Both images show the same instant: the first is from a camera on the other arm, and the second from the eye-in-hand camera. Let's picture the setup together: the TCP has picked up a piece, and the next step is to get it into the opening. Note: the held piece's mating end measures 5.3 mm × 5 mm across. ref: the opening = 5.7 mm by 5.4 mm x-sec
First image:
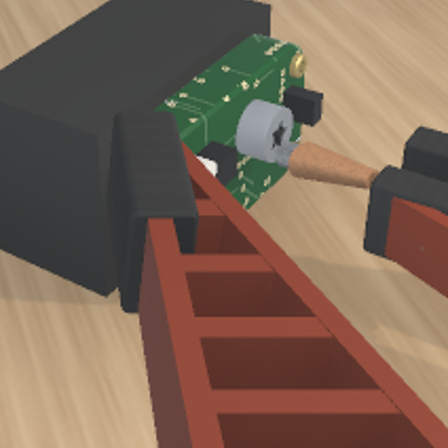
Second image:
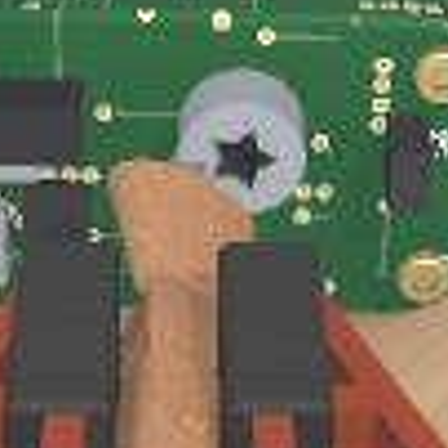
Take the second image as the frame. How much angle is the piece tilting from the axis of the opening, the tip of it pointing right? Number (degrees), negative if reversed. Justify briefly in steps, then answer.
Tip at (183, 177)
30 mm back along its center line: (172, 364)
If it were straight, that would be at (172, 375)
The difference has a component of 0.5 px left
At about 12.65 px/mm, that's 0.5 / 12.65 = 0.0 mm
Its tail end leans asin(0.0 / 30) = 0° that way
Answer: 0
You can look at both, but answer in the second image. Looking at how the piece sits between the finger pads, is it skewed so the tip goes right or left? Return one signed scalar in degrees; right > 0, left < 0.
2
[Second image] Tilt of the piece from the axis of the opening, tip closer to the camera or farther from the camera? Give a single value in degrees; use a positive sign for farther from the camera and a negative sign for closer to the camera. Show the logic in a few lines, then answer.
If it were straight, the piece would be seen about 31° from end-on
It's seen about 29° from end-on
Its tail end leans 31 - 29 = 2° closer to the camera, so its tip points farther from the camera
Answer: 2
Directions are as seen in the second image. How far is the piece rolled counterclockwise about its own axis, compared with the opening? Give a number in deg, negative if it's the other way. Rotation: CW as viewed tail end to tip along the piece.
-29
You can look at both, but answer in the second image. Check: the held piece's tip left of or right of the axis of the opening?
Left
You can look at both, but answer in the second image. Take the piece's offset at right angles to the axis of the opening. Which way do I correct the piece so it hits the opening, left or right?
right
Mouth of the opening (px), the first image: (278, 135)
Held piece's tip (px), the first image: (279, 152)
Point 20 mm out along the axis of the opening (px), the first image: (370, 164)
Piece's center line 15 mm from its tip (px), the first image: (348, 172)
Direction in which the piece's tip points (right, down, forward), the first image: [-0.75, -0.25, 0.62]
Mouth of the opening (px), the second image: (241, 159)
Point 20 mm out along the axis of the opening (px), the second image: (240, 280)
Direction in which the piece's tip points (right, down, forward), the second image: [0.04, -0.52, 0.85]
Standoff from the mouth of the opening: 3.1 mm
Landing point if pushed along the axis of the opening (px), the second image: (184, 160)
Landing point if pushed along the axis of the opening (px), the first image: (265, 148)
